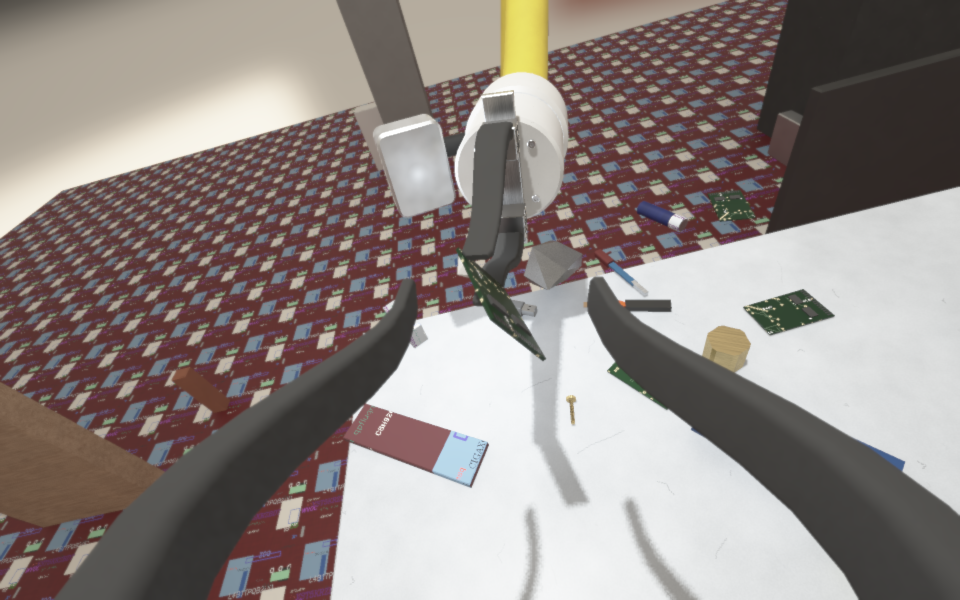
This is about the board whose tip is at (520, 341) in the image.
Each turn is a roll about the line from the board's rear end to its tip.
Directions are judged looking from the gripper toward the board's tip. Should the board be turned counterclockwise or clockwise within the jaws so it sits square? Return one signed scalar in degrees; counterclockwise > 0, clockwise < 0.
+32

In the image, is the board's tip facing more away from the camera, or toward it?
toward

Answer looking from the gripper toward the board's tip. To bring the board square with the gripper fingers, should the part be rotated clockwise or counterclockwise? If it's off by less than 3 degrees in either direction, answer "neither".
counterclockwise
